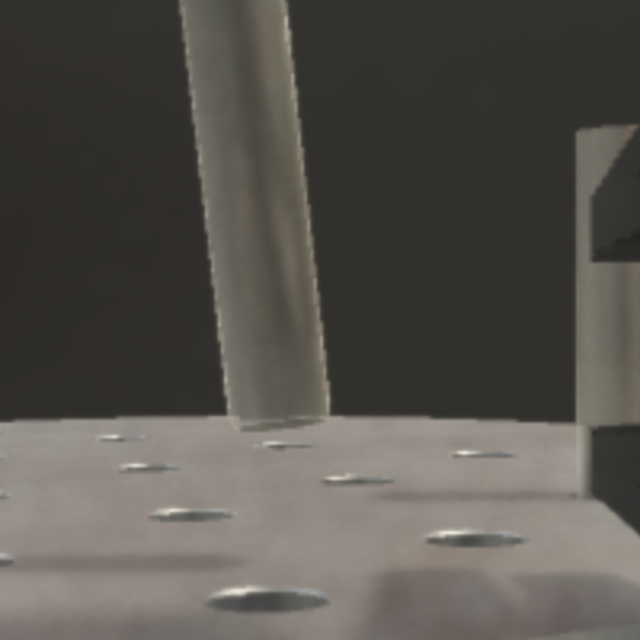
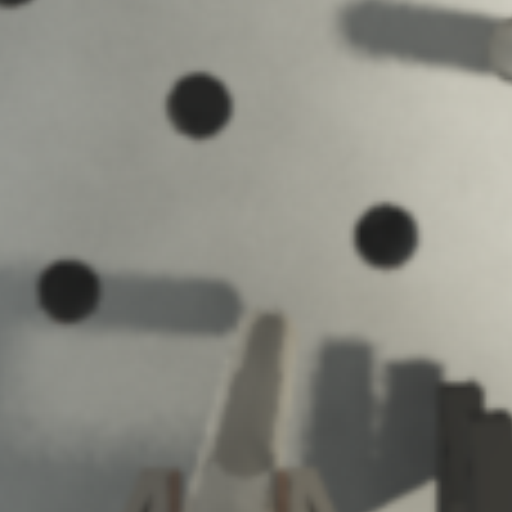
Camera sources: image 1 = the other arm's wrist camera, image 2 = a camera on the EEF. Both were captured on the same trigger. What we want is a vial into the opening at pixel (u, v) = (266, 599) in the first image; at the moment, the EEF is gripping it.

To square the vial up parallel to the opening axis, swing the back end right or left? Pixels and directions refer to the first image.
Right
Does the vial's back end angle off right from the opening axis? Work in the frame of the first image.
No
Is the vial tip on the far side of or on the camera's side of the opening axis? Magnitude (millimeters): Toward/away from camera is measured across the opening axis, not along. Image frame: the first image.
Far side, 15.5 mm
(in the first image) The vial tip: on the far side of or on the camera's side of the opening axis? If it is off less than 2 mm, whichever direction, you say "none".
Far side
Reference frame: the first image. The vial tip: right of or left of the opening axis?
Right
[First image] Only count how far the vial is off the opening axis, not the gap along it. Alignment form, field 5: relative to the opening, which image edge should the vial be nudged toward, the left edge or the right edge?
Left edge
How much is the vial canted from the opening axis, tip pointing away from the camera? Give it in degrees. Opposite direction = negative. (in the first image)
+1.2
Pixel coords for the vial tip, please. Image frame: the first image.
[280, 425]
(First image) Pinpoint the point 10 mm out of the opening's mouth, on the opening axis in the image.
[263, 464]
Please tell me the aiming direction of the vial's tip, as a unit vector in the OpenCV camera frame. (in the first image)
[0.12, 0.99, 0.11]
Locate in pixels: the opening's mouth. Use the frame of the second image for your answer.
[255, 419]
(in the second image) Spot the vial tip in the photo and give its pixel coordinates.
[267, 335]
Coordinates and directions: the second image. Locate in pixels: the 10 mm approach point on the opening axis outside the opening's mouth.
[256, 444]
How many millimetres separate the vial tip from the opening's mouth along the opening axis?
11.6 mm
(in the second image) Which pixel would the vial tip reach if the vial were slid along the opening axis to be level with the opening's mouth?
[265, 313]
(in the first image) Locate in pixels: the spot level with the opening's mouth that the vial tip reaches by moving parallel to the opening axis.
[283, 562]
